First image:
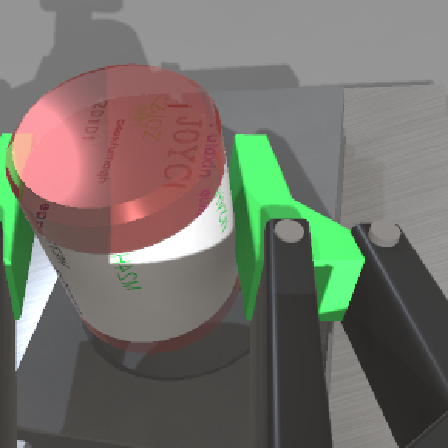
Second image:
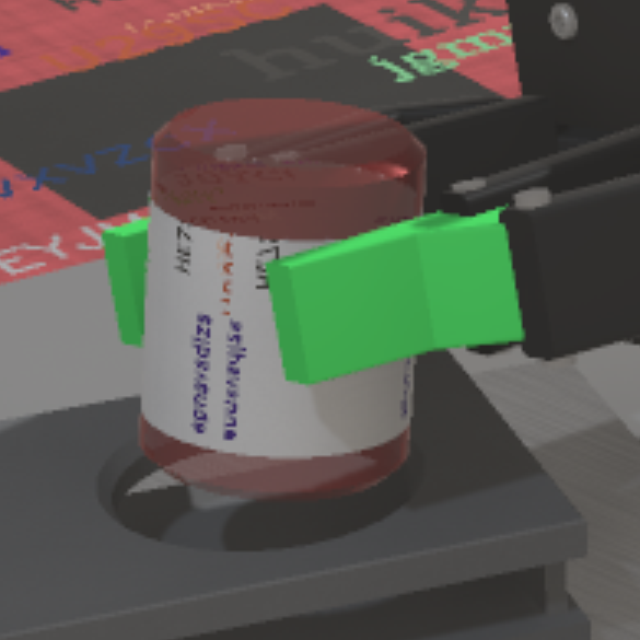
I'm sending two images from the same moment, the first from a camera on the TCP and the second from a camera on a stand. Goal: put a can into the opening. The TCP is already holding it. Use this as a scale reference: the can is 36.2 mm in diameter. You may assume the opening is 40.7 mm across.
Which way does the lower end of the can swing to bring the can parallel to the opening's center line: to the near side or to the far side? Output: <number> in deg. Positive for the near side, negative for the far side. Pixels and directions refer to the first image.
8
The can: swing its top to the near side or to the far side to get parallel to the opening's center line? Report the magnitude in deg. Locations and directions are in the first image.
8° to the far side
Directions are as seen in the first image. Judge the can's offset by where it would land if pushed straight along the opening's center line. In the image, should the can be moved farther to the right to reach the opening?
Yes
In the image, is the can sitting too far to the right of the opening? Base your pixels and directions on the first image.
No
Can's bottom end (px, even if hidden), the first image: (157, 279)
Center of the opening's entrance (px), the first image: (179, 290)
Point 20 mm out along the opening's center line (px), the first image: (160, 226)
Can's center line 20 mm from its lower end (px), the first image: (139, 224)
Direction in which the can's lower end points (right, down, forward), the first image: [0.19, 0.62, 0.76]
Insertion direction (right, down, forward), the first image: [0.23, 0.72, 0.66]
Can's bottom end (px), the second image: (273, 457)
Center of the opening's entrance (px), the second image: (261, 474)
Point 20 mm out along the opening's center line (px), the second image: (252, 341)
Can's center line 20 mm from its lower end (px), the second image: (280, 317)
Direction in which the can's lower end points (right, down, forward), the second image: [-0.07, 0.96, 0.26]
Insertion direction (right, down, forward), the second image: [0.02, 0.93, 0.36]
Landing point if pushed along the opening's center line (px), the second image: (275, 485)
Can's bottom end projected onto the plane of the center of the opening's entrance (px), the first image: (161, 292)
